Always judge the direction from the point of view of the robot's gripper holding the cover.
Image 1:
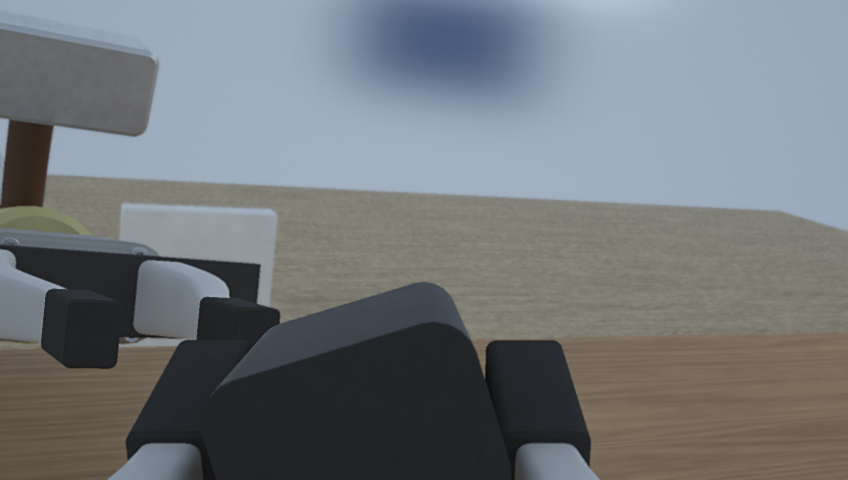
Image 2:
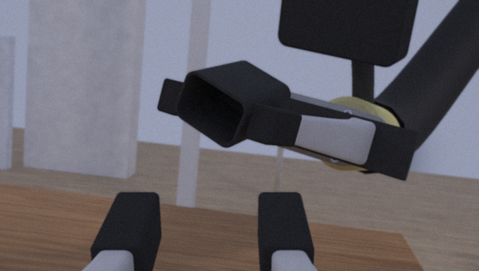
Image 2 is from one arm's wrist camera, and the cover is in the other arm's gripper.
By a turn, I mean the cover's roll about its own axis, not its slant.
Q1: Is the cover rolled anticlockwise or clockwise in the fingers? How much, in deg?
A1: 16.7° anticlockwise

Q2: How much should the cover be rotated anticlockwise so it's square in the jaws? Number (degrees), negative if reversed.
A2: -16.7
